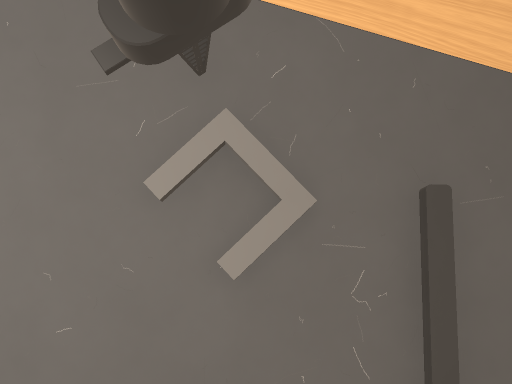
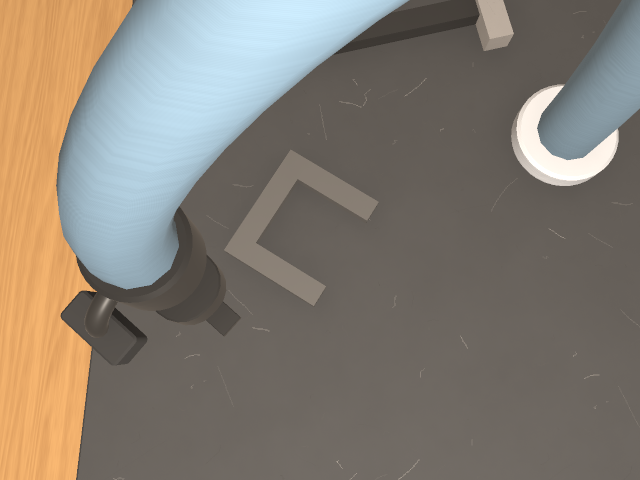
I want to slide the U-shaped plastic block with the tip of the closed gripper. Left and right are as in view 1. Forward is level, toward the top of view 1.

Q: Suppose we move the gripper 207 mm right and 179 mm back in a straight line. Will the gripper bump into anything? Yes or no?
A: Yes
